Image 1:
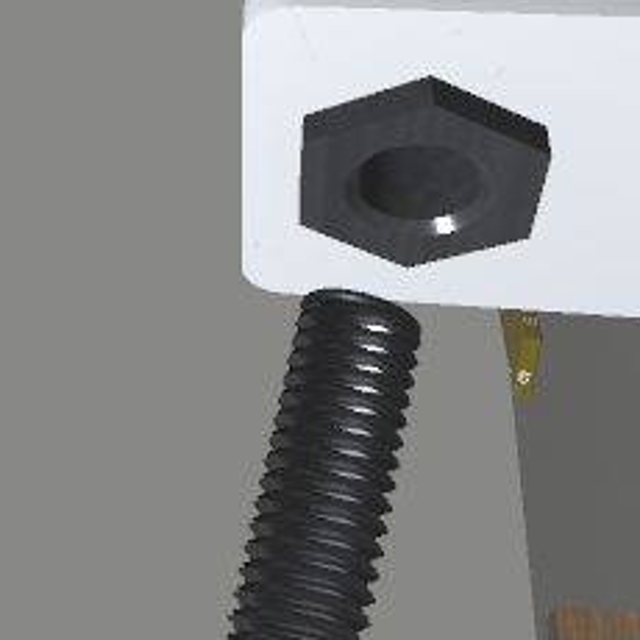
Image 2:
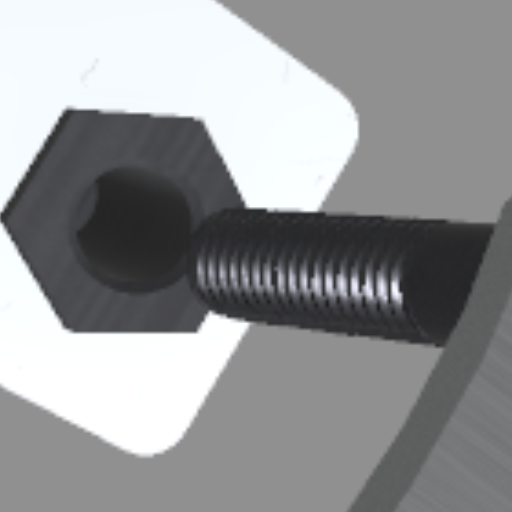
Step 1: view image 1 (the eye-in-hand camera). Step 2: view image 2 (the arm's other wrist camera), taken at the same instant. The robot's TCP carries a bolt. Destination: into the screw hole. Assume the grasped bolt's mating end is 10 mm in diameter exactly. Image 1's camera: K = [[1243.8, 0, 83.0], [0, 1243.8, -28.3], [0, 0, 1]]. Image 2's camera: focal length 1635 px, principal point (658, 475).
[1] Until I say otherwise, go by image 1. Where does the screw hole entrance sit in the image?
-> (419, 192)
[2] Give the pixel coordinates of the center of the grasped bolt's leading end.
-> (361, 313)
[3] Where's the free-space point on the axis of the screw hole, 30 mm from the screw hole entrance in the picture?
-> (445, 544)
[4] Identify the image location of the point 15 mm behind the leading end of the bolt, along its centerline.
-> (323, 502)
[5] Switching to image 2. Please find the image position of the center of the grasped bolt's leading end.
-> (231, 263)
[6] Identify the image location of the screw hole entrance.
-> (137, 225)
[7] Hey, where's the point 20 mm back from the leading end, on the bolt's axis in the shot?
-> (377, 277)
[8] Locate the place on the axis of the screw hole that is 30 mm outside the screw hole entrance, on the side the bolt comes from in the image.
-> (250, 267)
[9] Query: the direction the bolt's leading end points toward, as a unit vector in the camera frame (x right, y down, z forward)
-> [-0.76, -0.14, 0.64]
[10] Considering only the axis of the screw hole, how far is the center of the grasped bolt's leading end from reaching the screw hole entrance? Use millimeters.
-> 11.8 mm
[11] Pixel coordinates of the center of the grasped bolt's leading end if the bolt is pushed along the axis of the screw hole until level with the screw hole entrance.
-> (188, 247)
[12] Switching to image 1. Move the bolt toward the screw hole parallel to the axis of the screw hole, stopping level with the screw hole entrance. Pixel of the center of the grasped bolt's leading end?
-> (357, 194)
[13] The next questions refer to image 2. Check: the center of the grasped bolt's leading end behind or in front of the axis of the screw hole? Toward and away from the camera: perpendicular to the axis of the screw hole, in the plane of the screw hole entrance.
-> behind
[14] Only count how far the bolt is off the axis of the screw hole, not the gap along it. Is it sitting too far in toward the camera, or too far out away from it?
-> Too far out away from it
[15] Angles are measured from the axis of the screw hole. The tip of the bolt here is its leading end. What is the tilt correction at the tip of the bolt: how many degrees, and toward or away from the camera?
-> 14° away from the camera
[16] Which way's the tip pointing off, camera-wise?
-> Toward the camera.
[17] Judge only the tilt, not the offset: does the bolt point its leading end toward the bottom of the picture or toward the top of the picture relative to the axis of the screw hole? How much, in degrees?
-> down, 9°
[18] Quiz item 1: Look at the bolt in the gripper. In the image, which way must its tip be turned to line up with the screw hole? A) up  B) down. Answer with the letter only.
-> A
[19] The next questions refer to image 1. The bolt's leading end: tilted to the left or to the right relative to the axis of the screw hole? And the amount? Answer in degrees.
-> right, 13°
